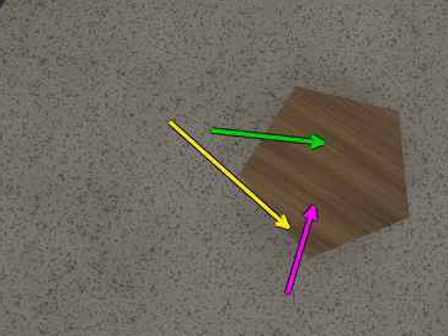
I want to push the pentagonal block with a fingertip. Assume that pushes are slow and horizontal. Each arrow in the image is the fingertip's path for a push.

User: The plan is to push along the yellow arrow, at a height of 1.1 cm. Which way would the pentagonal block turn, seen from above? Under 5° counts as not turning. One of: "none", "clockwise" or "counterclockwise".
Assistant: counterclockwise
